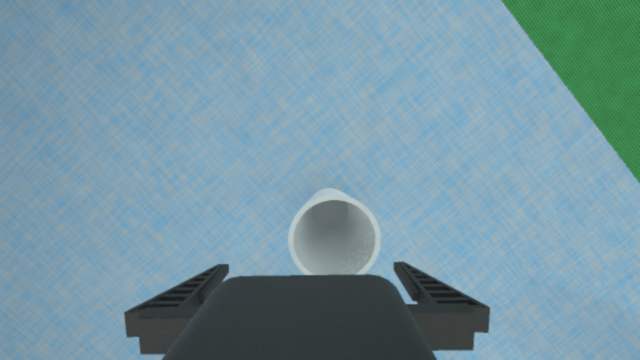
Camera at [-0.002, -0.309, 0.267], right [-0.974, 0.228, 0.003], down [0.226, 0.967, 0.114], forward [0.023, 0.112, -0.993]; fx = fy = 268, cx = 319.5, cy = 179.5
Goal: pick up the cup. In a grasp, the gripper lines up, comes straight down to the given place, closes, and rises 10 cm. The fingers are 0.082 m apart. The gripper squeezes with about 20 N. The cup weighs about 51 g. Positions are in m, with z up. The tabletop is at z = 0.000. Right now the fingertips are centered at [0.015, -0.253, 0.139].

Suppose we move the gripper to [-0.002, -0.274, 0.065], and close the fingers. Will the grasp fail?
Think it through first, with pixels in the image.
Open fingertips: [276, 195] and [383, 194]
Their height above the table: 0.065 m
Way in: clear.
The fingers overlap it by 0.028 m from their tips.
They meet a corner or a slope.
That's too steep for friction to hold.
Answer: Yes
